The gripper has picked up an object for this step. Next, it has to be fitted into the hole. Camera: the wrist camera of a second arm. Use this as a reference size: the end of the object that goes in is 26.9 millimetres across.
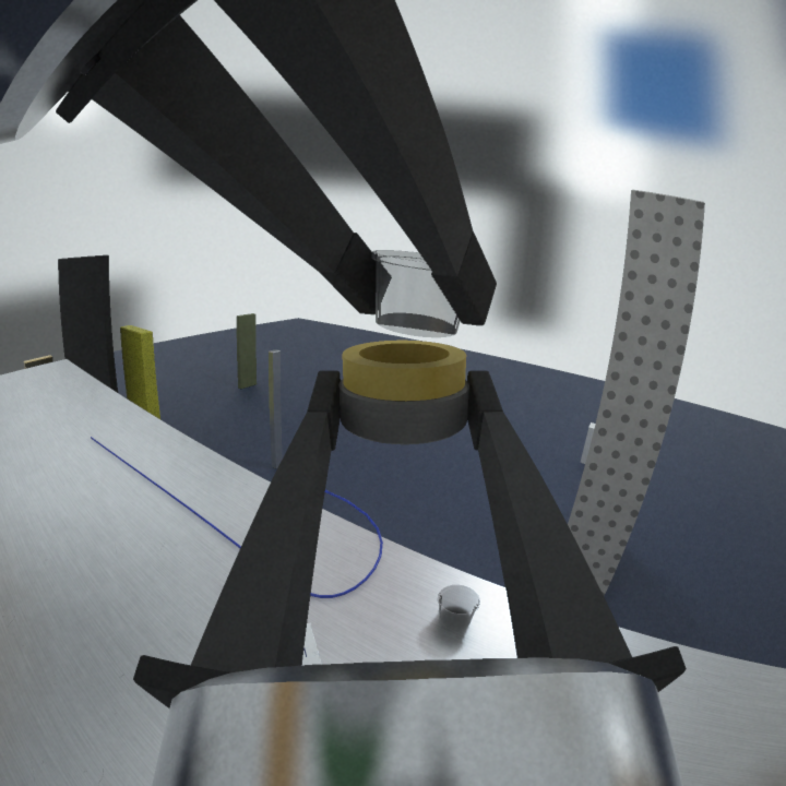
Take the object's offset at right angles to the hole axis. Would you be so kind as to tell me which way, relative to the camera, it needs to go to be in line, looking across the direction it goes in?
Away from the camera
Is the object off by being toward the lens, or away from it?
Toward the lens, 2.7 mm.
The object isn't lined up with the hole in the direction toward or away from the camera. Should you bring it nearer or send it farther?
Farther
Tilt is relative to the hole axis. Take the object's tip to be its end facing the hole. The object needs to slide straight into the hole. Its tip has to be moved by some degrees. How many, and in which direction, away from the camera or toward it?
5 degrees, toward the camera.
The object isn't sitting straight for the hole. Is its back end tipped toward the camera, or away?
Toward
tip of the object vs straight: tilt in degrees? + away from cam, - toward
+5°
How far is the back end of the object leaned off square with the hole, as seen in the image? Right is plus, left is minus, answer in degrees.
7°
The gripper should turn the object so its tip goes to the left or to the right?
So the tip goes to the right.
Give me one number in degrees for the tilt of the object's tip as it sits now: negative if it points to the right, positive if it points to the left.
+7°
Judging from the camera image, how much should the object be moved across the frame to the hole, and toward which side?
4.0 mm toward the left
